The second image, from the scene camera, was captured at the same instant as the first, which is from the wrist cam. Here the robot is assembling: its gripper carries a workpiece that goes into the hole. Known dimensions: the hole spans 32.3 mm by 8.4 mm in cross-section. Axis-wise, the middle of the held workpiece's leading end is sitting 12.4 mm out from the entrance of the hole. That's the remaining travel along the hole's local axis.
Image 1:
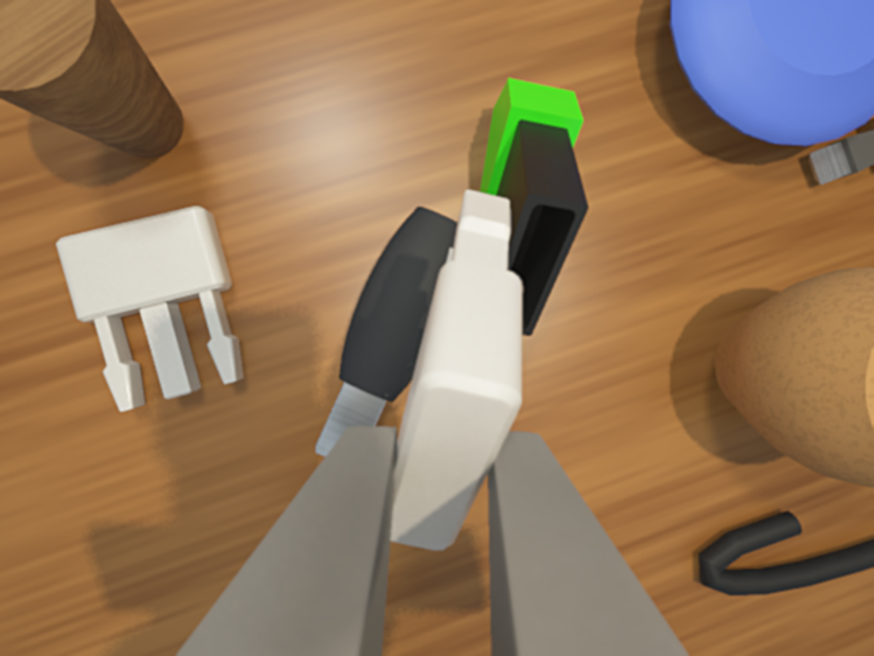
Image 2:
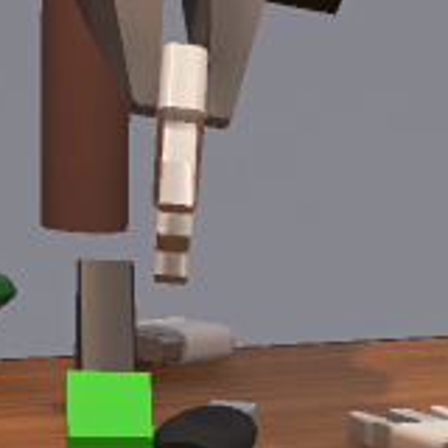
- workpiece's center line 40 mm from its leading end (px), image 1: x=441, y=460
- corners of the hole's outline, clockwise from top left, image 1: x=534, y=202, x=578, y=210, x=526, y=330, x=490, y=324
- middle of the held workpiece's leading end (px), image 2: x=173, y=245
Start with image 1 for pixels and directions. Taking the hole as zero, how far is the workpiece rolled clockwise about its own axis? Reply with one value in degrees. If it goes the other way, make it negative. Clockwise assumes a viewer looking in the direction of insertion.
1
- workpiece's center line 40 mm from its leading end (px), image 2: x=180, y=106
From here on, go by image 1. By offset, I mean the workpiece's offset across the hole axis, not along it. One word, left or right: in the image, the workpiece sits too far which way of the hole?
left
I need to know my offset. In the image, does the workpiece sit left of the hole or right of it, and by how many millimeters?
Left of it, 11.7 mm
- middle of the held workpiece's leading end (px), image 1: x=467, y=265
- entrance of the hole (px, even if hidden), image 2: x=103, y=312
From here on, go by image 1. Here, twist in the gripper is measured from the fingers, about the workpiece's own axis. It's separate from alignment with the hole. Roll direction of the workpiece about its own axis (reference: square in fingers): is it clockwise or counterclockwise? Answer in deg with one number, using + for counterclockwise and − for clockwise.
-10
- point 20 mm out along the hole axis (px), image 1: x=538, y=345
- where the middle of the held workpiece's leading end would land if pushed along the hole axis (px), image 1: x=467, y=224
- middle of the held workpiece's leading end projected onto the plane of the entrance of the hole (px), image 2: x=175, y=289
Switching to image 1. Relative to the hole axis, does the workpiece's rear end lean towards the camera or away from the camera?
towards
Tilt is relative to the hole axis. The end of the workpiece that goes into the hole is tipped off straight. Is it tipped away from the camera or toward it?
away
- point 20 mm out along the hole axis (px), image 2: x=101, y=241
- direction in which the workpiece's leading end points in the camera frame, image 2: [0.04, 0.88, -0.47]
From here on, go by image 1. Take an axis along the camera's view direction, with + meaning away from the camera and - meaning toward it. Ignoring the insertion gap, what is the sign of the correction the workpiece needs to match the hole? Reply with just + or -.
+
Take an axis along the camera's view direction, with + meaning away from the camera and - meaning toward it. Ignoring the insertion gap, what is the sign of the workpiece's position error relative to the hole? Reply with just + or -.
-
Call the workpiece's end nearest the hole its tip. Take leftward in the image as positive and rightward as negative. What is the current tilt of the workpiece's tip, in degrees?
-4°
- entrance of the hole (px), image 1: x=530, y=273
